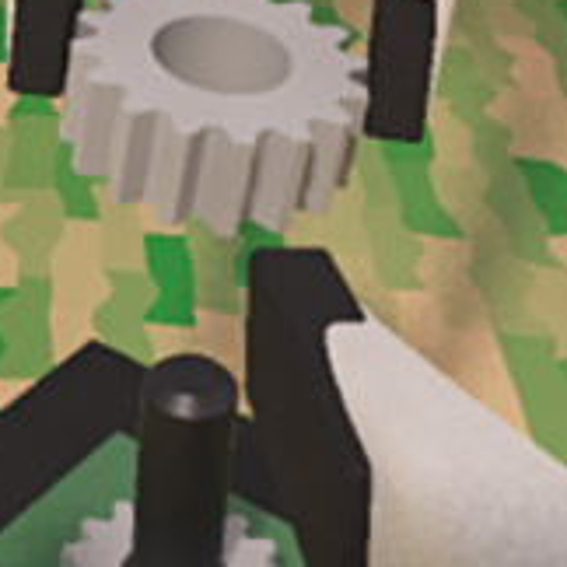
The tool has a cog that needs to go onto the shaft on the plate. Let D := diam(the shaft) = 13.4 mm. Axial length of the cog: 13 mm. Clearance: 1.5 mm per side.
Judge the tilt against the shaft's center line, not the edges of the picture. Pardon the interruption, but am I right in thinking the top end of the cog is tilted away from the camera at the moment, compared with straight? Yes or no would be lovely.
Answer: No

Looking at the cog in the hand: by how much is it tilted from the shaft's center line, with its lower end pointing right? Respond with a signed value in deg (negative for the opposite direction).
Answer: -5.4

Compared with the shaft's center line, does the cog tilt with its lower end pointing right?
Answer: no

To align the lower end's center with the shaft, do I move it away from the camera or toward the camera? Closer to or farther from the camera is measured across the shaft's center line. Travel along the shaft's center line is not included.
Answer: away

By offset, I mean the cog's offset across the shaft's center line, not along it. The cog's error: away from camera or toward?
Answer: Toward the camera.

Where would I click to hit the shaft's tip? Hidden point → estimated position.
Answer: [191, 374]

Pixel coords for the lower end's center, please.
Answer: [204, 142]

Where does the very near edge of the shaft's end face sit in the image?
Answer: [189, 396]

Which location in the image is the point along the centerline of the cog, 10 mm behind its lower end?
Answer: [218, 72]

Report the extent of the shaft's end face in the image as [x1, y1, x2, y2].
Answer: [157, 352, 225, 396]

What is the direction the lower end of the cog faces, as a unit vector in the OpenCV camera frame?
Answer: [-0.10, 0.84, 0.54]

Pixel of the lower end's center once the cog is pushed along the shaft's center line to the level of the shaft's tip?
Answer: [180, 429]

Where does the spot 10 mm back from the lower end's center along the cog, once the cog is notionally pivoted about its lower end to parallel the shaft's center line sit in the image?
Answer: [210, 68]
